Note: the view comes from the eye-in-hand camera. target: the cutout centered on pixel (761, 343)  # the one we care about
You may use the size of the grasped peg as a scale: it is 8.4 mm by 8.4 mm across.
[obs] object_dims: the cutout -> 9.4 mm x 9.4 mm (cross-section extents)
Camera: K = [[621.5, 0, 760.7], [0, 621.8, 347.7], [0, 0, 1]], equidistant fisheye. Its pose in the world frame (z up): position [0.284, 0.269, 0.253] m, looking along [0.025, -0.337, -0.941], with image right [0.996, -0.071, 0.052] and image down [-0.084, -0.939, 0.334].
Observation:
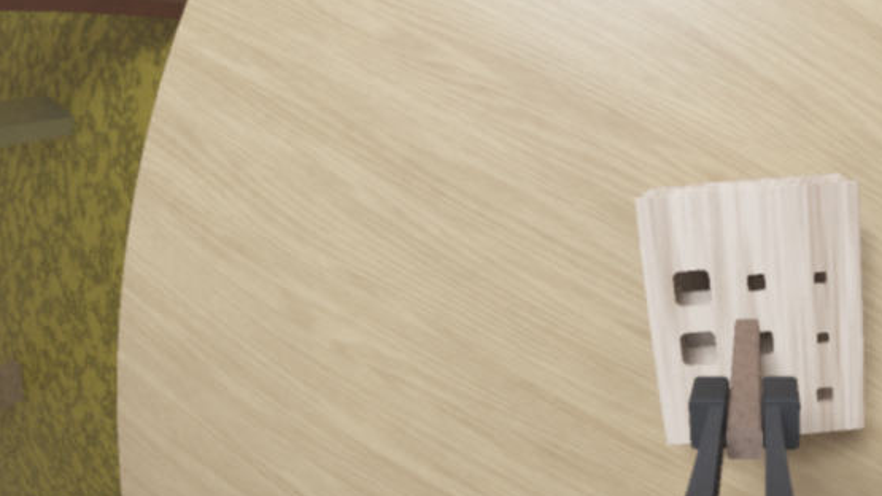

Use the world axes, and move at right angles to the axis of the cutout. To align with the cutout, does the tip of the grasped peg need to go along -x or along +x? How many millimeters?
+x, 4.7 mm

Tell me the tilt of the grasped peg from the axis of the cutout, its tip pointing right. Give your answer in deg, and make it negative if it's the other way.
2.4

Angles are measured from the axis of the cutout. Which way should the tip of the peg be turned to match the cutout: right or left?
Left

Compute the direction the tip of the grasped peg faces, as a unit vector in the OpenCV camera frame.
[-0.01, -0.37, 0.93]

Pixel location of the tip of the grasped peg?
[747, 330]

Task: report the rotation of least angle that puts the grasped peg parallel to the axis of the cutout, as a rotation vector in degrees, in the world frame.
[-2, 2, 0]

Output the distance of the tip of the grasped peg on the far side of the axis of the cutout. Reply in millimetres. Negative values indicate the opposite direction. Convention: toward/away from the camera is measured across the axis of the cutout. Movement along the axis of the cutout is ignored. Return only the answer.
-8.5

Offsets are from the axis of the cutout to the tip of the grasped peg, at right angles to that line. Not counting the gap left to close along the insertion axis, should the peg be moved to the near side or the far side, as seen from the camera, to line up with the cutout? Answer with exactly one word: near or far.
far

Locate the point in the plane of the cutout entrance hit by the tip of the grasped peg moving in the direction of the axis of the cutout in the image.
[746, 323]

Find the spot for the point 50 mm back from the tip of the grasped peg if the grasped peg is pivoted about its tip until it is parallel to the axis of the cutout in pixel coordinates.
[752, 386]

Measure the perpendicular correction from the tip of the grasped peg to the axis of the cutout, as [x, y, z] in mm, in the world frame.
[4.7, -8.3, 0.0]

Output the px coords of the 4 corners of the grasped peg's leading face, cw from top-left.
[734, 318], [759, 318], [759, 341], [735, 341]

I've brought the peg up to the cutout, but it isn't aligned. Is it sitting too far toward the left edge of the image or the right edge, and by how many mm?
The left edge, 4.3 mm

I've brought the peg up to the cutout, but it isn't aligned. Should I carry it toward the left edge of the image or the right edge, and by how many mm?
The right edge, 4.3 mm

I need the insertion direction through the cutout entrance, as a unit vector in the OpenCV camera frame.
[-0.05, -0.33, 0.94]

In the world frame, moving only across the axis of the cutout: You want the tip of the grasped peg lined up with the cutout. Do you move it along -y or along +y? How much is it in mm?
-y, 8.3 mm

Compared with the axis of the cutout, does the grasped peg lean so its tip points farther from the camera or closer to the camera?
closer
